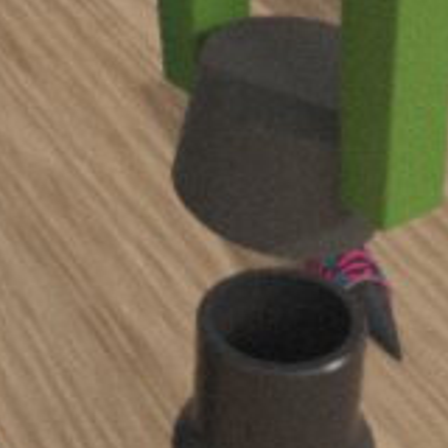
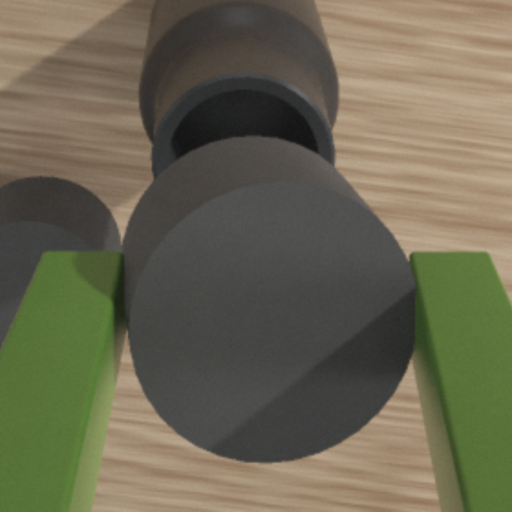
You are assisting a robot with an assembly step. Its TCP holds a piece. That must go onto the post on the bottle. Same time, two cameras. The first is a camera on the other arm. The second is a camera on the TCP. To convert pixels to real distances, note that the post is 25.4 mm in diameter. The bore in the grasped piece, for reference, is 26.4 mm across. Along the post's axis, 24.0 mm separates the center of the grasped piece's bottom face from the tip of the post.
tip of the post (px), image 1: (281, 317)
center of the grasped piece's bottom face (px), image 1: (275, 192)
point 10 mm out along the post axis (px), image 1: (284, 265)
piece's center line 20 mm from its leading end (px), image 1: (309, 77)
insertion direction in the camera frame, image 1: [0.06, 0.82, 0.56]
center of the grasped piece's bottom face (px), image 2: (247, 259)
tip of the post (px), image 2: (243, 161)
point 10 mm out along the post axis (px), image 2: (245, 191)
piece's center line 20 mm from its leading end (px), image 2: (276, 323)
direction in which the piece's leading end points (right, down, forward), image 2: [-0.16, -0.14, 0.98]
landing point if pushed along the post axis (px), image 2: (242, 178)
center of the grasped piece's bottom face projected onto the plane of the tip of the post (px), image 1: (267, 322)
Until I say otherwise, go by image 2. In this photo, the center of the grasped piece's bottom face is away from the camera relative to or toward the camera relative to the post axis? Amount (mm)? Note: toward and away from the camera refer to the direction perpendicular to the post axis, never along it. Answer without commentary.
away, 2.5 mm
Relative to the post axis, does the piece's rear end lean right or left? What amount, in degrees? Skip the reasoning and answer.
right, 7 deg
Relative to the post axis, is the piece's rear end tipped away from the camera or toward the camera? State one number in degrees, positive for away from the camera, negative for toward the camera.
-8
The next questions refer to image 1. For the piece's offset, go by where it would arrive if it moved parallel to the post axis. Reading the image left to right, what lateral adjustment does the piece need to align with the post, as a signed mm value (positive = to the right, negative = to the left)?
+2.0 mm
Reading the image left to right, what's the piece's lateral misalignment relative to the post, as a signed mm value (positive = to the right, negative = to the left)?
-2.0 mm
